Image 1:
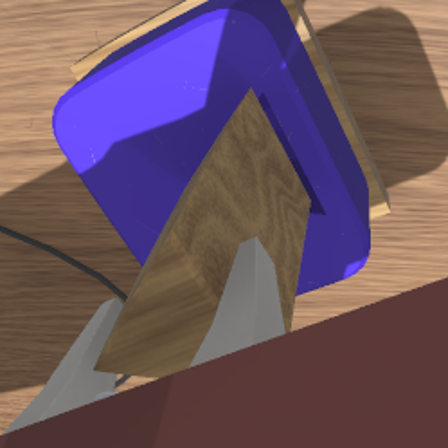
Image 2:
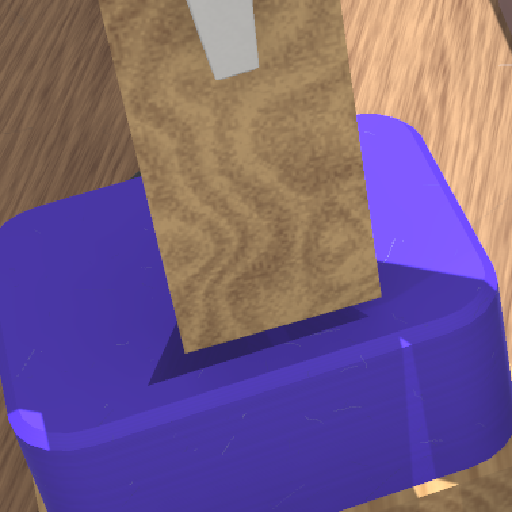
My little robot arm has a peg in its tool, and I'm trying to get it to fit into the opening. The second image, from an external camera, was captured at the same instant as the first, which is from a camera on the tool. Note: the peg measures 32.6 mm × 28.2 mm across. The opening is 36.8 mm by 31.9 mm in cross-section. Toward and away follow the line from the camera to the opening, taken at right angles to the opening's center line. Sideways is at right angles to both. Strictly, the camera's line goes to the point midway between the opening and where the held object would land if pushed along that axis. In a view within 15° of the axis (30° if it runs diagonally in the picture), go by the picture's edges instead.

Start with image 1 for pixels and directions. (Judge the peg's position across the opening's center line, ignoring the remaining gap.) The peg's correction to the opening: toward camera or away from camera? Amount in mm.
Away from camera, 3.4 mm.

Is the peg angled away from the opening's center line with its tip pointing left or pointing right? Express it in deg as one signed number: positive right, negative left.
2

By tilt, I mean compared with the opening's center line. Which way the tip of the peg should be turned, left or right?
It should be turned to the left.

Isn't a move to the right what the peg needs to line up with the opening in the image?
Yes

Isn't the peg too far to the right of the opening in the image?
No

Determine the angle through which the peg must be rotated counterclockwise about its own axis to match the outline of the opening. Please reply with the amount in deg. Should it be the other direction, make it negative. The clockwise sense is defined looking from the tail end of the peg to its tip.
-1

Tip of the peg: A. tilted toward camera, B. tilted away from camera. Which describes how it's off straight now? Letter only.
B
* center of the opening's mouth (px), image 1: [258, 171]
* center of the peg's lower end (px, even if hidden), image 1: [248, 159]
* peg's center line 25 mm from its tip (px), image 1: [229, 205]
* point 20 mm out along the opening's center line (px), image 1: [246, 211]
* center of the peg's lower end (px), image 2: [270, 293]
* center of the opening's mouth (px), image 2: [244, 309]
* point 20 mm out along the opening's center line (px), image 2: [219, 216]
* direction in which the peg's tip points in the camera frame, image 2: [0.07, 0.76, 0.65]
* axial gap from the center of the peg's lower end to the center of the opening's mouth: 1.7 mm
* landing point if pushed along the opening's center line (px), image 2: [272, 301]
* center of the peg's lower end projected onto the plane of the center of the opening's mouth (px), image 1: [249, 156]

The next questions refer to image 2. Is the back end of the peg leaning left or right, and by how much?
Right, 3°
